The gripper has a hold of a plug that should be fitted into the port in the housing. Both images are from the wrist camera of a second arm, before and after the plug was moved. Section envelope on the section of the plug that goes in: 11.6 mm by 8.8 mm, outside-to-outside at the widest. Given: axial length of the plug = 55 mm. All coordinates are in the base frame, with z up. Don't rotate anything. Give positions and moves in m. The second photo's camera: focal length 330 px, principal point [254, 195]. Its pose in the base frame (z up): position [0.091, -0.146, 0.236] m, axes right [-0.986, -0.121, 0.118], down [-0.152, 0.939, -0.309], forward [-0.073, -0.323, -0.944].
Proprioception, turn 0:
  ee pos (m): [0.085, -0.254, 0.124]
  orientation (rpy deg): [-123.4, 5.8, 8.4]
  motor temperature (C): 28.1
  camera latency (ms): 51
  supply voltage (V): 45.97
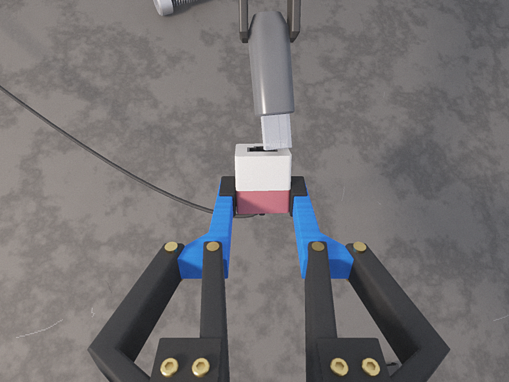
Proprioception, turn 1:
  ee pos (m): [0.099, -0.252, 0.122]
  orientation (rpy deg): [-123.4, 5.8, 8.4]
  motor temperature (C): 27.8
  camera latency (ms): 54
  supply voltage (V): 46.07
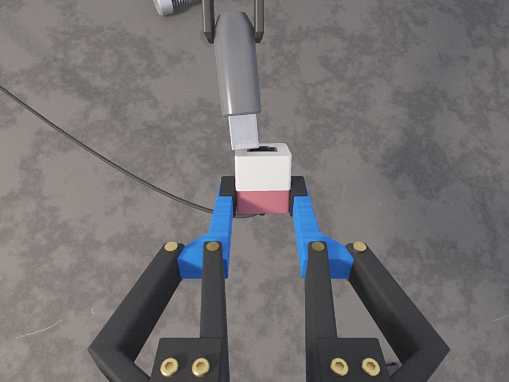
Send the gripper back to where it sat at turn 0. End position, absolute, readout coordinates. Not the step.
[0.085, -0.254, 0.124]

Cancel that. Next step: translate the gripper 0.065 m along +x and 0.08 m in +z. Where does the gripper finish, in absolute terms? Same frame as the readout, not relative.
[0.164, -0.252, 0.202]
